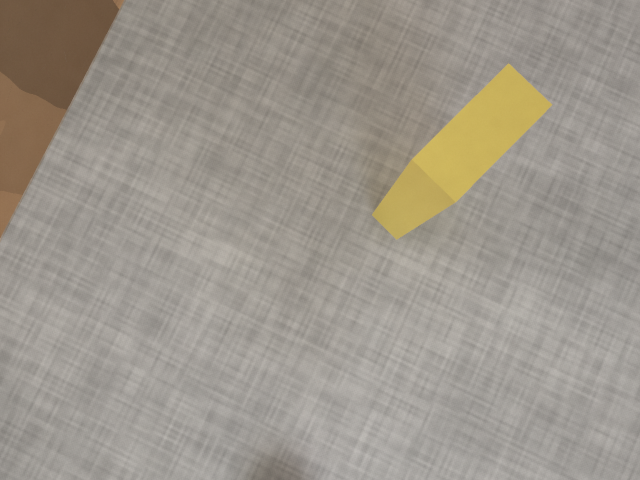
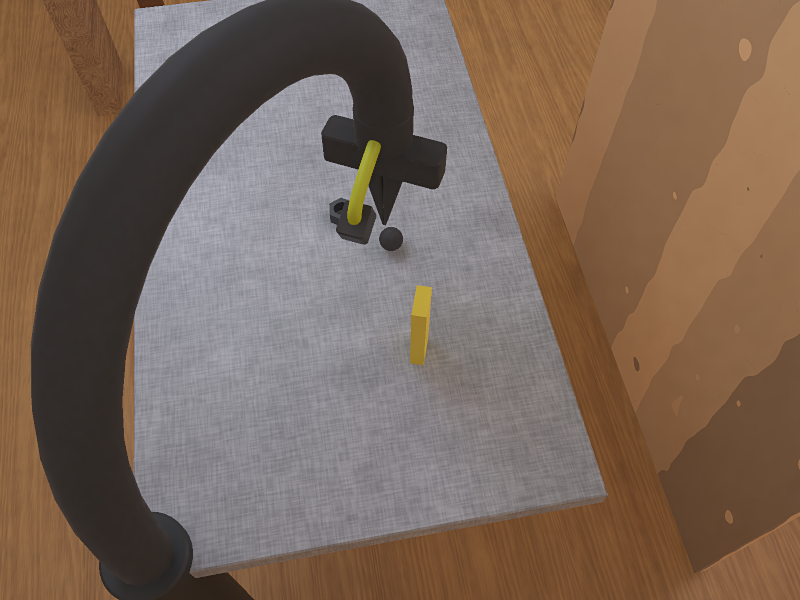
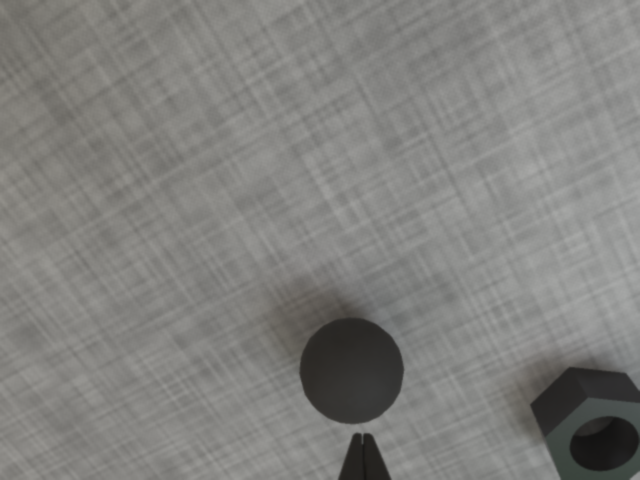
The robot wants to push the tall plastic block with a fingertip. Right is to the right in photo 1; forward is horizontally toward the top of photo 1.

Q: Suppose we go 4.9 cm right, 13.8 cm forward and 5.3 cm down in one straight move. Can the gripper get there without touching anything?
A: No.
